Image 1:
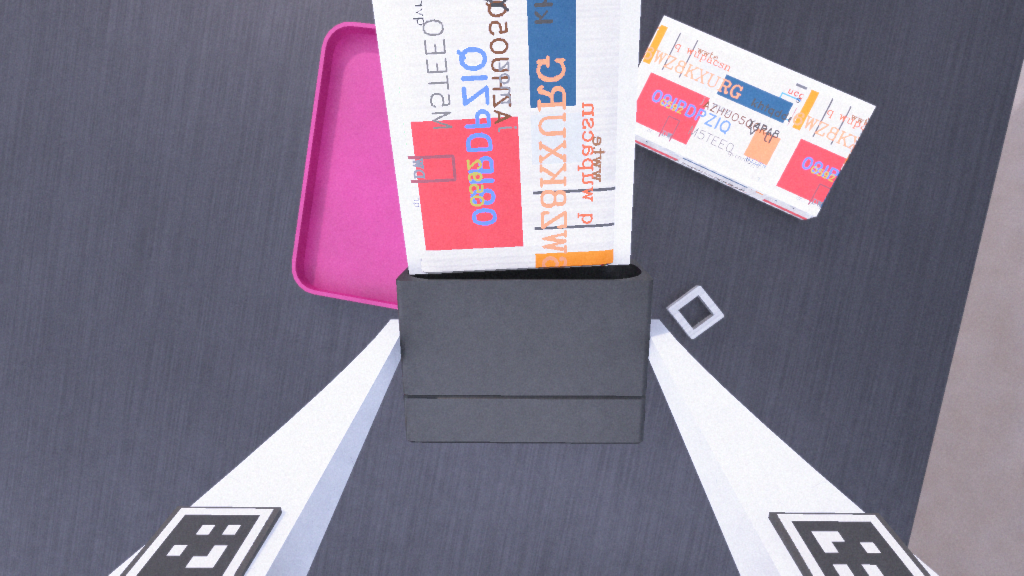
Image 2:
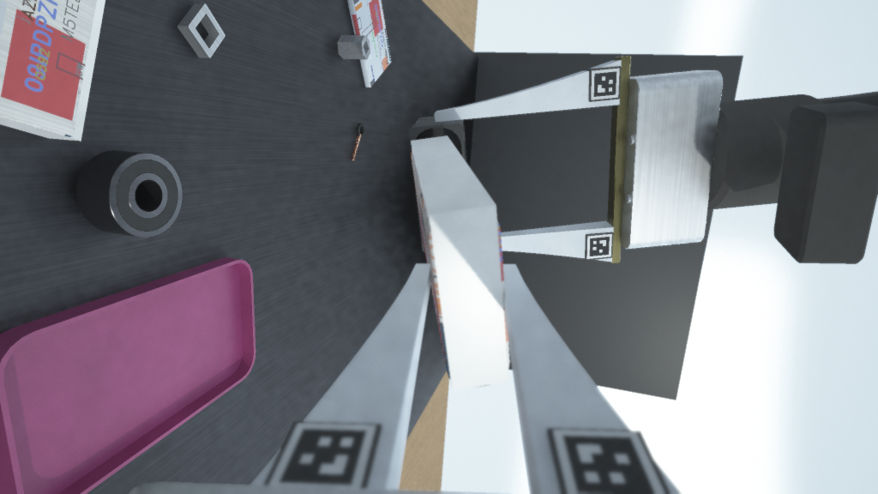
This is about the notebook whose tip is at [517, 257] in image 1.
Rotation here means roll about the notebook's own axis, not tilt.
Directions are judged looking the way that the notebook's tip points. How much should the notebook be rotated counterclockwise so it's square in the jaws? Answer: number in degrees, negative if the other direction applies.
-5

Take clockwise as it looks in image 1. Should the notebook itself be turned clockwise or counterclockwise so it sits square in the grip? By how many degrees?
5° clockwise
